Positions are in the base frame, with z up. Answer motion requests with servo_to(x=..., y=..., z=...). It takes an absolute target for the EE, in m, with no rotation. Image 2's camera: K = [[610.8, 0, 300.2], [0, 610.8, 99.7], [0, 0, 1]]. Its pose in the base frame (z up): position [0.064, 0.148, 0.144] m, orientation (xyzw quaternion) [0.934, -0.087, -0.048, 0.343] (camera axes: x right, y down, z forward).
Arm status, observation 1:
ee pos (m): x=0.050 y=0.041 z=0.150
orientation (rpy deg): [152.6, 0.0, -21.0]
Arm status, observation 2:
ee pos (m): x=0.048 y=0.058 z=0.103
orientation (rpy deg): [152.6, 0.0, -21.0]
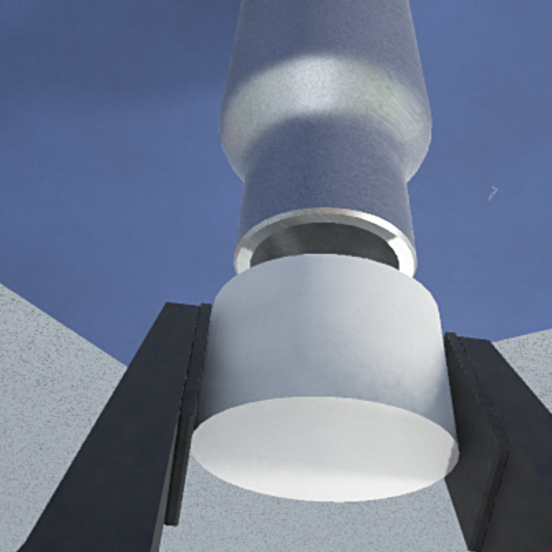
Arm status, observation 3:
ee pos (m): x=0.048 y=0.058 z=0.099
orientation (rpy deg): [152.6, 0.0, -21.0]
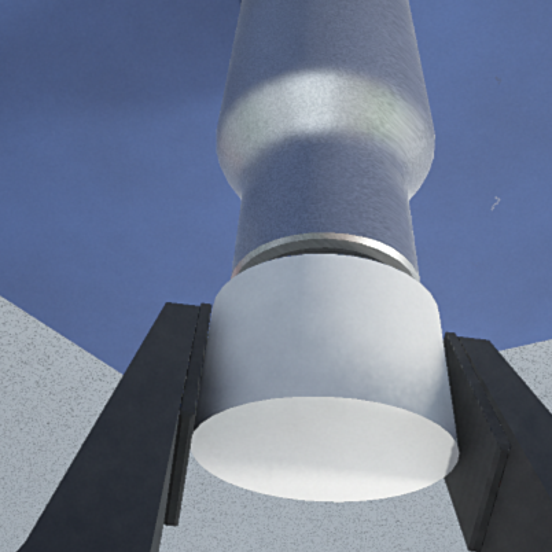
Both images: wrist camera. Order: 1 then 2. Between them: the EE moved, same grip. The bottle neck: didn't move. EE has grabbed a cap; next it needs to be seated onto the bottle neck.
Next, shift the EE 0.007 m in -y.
servo_to(x=0.048, y=0.051, z=0.099)
